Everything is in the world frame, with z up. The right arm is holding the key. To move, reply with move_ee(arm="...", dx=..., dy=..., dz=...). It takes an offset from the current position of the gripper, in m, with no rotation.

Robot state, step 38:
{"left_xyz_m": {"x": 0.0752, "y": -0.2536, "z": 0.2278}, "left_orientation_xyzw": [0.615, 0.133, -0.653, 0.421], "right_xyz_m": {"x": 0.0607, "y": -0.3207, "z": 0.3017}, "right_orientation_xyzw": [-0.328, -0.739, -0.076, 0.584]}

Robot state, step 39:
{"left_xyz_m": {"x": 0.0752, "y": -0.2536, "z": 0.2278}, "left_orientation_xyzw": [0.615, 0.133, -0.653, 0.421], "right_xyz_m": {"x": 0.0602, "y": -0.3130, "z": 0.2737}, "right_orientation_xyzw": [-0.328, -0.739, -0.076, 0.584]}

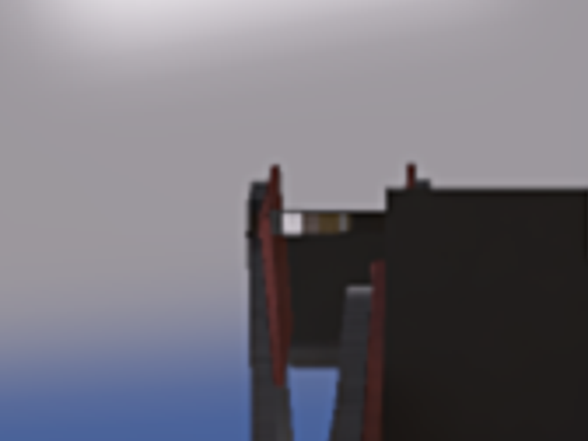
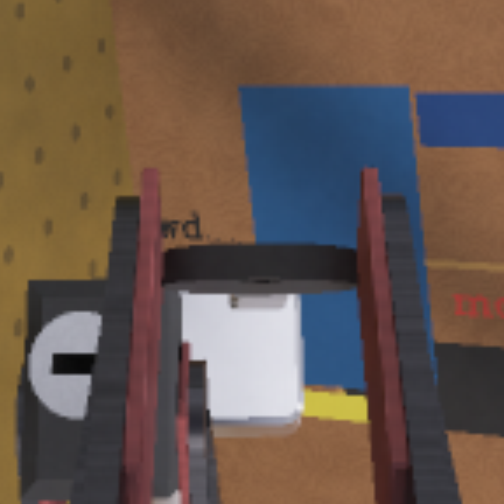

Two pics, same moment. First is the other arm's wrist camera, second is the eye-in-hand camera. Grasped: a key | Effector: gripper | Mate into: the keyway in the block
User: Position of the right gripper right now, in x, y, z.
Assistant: {"x": 0.0602, "y": -0.3130, "z": 0.2737}
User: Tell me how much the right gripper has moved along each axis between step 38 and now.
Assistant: {"x": -0.0005, "y": 0.0077, "z": -0.0280}
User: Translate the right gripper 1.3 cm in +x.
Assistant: move_ee(arm="right", dx=0.0130, dy=0.0000, dz=0.0000)
